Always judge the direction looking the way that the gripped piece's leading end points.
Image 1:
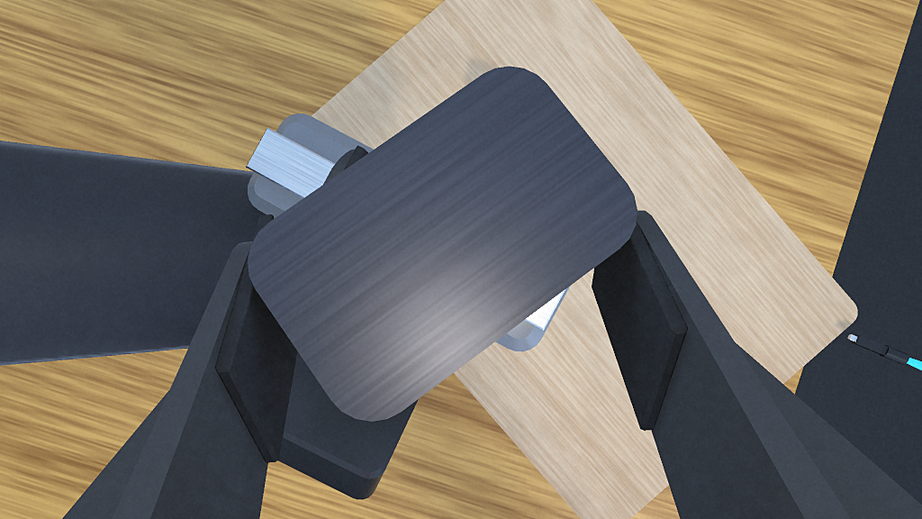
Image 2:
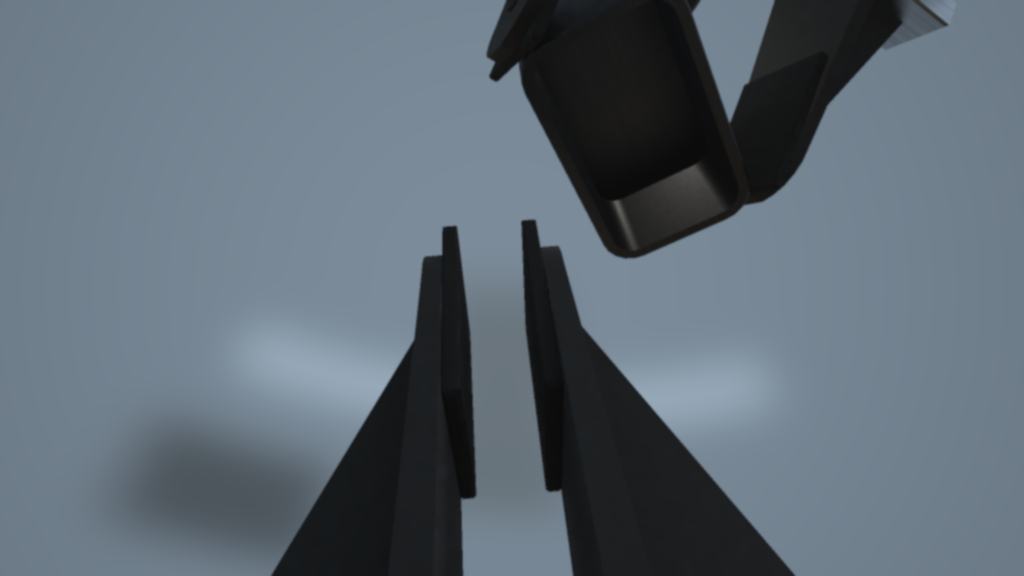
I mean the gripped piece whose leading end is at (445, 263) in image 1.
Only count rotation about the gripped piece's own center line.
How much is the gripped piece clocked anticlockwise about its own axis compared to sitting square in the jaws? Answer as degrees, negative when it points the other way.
+32
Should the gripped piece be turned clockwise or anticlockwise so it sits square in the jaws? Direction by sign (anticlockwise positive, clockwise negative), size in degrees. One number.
-32
